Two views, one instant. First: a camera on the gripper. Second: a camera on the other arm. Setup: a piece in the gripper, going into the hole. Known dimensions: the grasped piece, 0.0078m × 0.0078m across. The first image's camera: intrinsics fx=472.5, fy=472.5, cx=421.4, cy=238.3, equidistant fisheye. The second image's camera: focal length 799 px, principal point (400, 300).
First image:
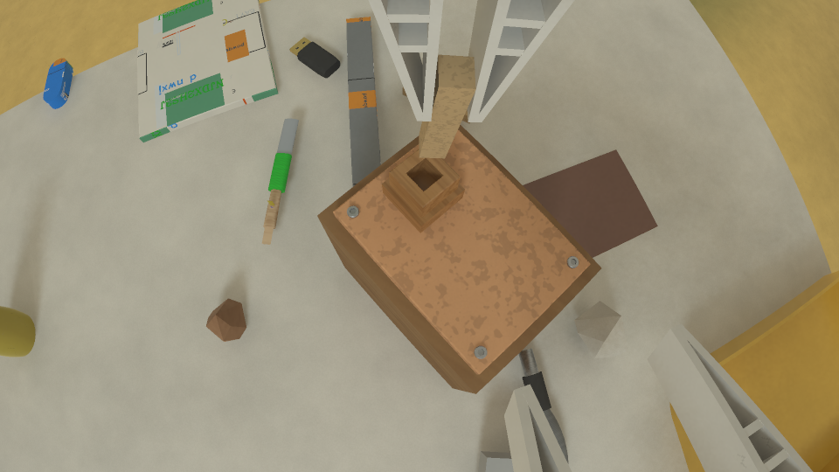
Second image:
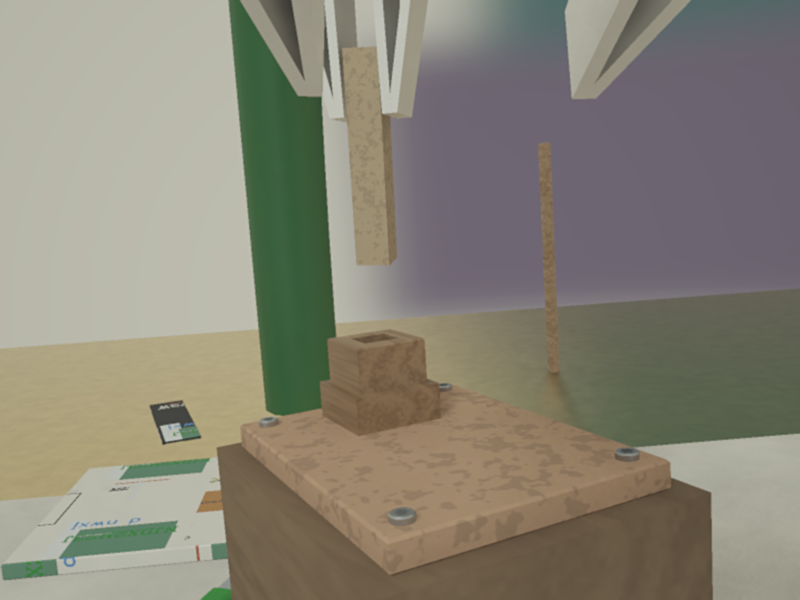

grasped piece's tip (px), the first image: (432, 145)
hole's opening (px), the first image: (424, 174)
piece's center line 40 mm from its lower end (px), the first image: (451, 87)
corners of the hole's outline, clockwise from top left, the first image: (406, 172), (425, 157), (443, 175), (423, 191)
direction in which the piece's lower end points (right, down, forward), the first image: [-0.09, 0.14, 0.99]
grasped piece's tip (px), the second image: (377, 261)
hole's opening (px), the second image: (374, 338)
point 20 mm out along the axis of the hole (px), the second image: (368, 253)
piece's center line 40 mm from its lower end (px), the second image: (366, 84)
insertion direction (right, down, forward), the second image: [0.07, 0.99, 0.13]
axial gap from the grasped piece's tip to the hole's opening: 18 mm
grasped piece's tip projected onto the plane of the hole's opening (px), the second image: (382, 336)
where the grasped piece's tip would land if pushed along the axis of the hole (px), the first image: (429, 170)
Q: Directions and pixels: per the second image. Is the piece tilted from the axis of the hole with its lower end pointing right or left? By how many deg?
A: left, 0.7°
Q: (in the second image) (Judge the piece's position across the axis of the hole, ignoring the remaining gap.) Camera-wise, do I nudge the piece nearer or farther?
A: nearer
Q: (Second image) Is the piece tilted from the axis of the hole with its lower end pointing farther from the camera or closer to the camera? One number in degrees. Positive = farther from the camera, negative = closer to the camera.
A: 9.1
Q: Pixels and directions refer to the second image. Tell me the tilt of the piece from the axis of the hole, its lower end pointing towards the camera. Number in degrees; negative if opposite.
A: -9.1
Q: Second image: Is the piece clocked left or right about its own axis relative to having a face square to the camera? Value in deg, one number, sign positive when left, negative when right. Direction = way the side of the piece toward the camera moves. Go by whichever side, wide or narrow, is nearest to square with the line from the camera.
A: 15.8
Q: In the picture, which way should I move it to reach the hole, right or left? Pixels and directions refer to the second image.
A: left
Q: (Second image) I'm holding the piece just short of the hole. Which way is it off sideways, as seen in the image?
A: Right.
